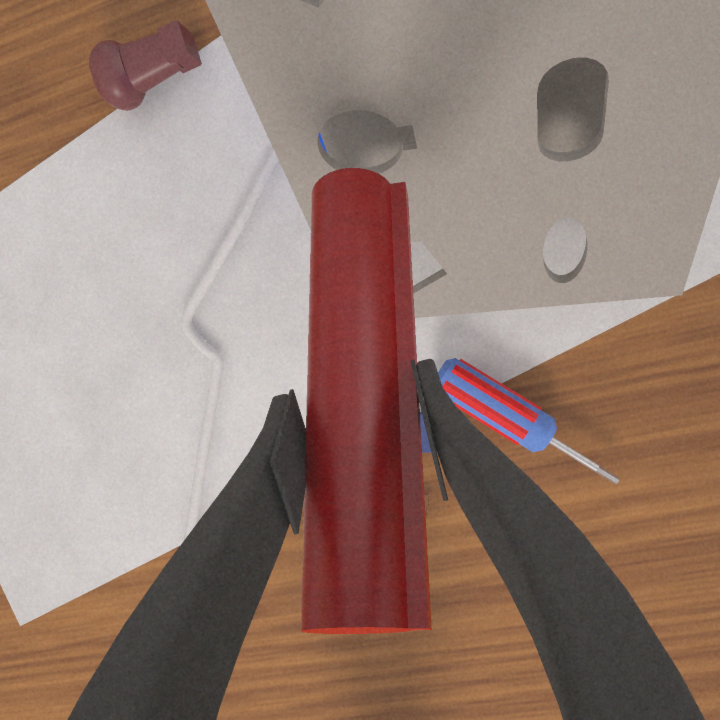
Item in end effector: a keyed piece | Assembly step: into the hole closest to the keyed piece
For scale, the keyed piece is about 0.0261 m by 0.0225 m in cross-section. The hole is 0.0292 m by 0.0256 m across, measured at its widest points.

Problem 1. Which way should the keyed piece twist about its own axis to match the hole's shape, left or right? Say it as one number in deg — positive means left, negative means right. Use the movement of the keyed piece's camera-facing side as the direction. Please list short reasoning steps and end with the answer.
Across its tip, its midline runs from [306, 202] to [400, 189]
Matched to the hole, that would run from [307, 203] to [399, 188]
So it's rolled about 2° right
So: 2

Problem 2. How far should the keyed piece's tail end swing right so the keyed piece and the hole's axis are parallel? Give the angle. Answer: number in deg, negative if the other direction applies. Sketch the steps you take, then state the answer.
Tip at [352, 196]
50 mm back along its center line: [354, 361]
If it were straight, that would be at [340, 355]
The difference has a component of 14.0 px right
At about 4.2 px/mm, that's 14.0 / 4.2 = 3.3 mm
Its tail end leans asin(3.3 / 50) = 4° that way, so its tip points left
So: -4

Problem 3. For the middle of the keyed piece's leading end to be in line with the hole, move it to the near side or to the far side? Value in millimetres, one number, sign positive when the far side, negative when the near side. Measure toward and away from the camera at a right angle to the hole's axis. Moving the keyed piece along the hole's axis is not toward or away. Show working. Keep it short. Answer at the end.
Tip at [352, 196], hole at [360, 145]
Gap along the axis ≈ 24.7 mm
Pushed straight in, it lands at [357, 132]
Its miss has a component of 12.5 px to the near side
Scale that way ≈ 2.64 px/mm
Offset = 12.5 / 2.64 = 4.7 mm
So: 4.7

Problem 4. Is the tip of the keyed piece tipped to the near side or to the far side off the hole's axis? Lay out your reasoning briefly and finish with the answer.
Tip at [352, 196]
50 mm back along its center line: [354, 361]
If it were straight, that would be at [340, 355]
The difference has a component of 5.8 px to the far side
At about 2.03 px/mm, that's 5.8 / 2.03 = 2.9 mm
Its tail end leans asin(2.9 / 50) = 3° that way, so its tip points to the near side
So: near side

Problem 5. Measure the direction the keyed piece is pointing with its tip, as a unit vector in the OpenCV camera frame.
[-0.01, -0.90, 0.43]
